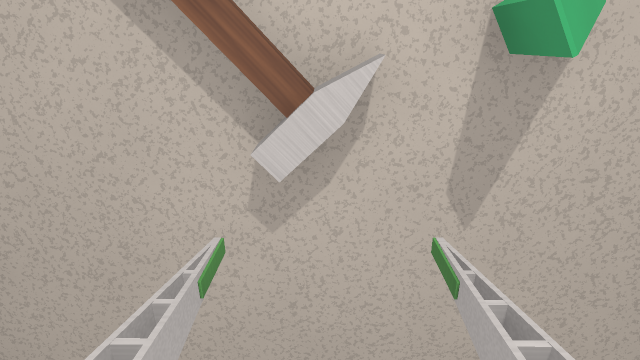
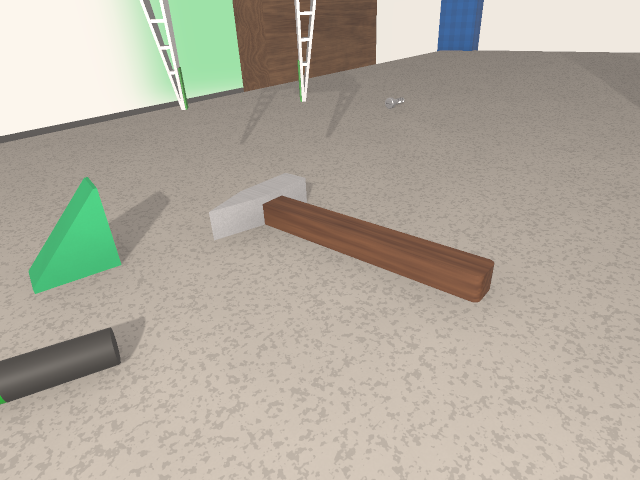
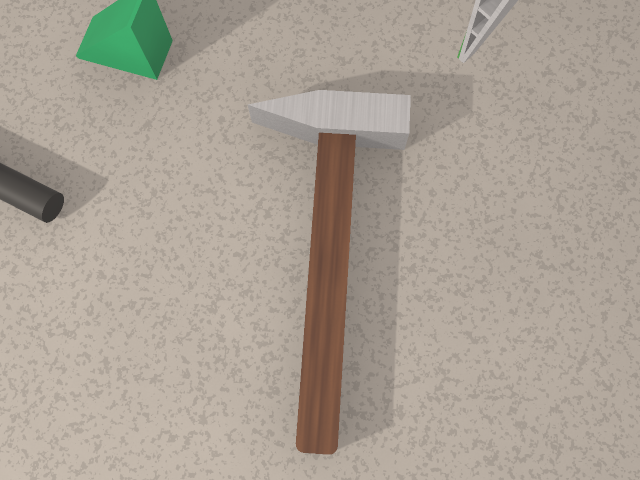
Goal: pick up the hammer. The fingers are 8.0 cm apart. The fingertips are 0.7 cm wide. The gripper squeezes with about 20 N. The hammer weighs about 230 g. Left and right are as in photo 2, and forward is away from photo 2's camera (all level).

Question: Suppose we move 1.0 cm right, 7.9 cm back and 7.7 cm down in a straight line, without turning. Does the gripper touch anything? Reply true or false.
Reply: true
